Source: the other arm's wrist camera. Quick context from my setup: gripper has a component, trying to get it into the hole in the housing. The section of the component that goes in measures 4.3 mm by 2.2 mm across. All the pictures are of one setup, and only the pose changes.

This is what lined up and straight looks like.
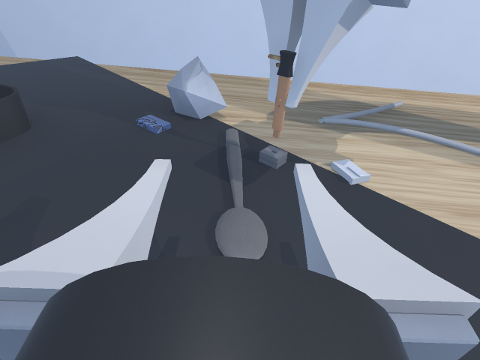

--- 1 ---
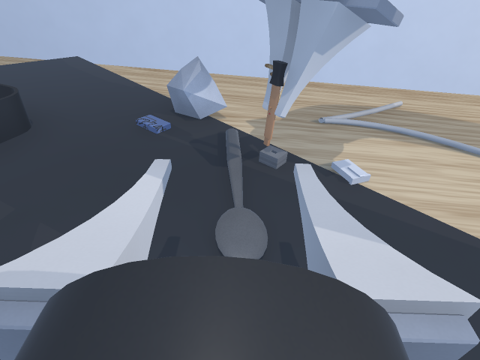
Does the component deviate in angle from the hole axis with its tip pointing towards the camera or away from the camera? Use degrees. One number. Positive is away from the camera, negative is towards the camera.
-4
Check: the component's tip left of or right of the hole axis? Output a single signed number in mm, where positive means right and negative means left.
-6

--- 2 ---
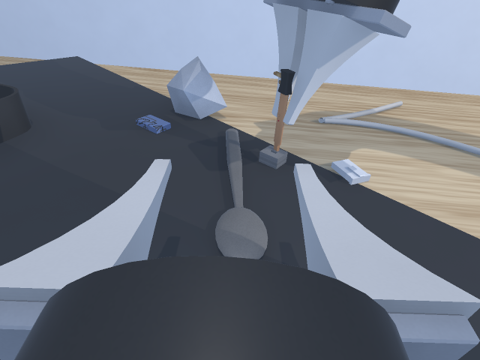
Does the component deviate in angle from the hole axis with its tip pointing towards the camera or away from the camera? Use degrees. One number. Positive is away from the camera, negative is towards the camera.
0
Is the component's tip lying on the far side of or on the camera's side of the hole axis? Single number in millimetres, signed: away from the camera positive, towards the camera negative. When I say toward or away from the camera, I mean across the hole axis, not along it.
3
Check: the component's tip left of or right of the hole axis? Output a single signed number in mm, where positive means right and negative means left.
2

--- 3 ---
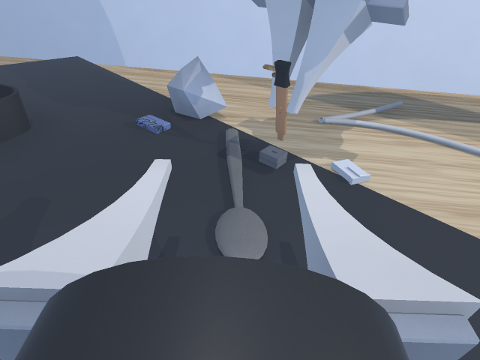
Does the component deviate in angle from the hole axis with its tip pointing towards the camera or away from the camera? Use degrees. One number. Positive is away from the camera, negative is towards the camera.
11
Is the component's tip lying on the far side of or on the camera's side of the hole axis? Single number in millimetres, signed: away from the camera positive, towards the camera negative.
5
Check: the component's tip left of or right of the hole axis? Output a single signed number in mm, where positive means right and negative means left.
4

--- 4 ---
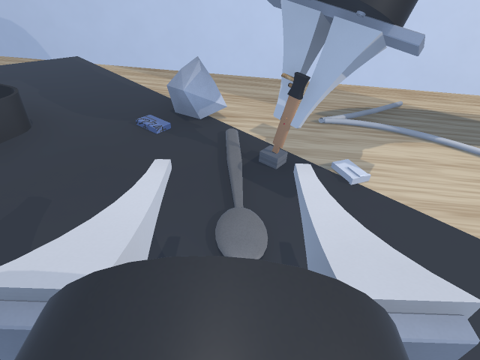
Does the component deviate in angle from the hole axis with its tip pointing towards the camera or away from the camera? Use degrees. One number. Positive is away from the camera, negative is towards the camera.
0
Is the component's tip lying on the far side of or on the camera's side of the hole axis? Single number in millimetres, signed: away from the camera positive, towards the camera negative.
-1
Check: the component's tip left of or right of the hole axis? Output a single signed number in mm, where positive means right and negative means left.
1

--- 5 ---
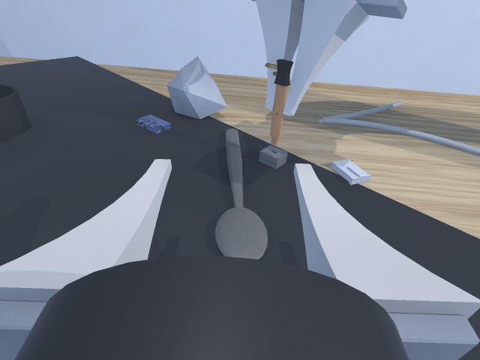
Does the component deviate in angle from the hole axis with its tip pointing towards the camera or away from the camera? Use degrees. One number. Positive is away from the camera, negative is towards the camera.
1
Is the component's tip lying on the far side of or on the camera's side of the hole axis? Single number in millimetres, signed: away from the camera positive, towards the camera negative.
-1
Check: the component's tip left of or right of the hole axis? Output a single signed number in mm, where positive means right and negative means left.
-1

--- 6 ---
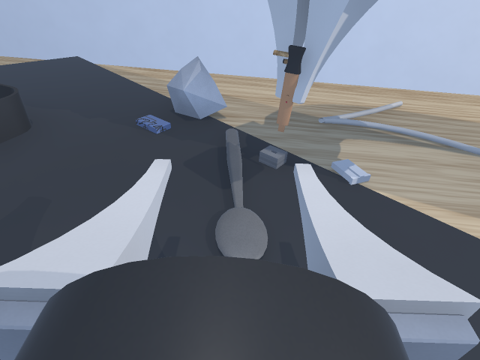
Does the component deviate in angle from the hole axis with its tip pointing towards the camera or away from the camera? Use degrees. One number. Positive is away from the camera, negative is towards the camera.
9
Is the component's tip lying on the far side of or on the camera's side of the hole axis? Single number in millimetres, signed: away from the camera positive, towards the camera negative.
1
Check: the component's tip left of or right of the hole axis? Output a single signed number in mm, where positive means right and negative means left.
3

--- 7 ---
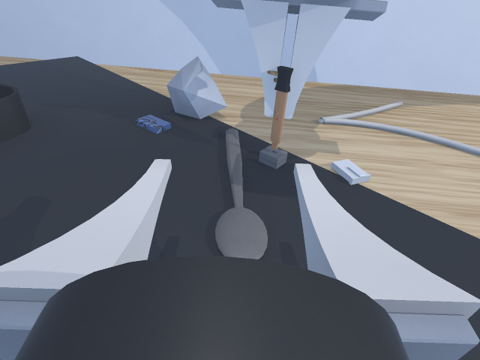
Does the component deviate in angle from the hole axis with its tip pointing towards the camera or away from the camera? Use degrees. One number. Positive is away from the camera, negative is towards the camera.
0
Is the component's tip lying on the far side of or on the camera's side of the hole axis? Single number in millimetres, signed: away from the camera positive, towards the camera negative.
0
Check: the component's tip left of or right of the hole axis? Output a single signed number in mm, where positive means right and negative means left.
0
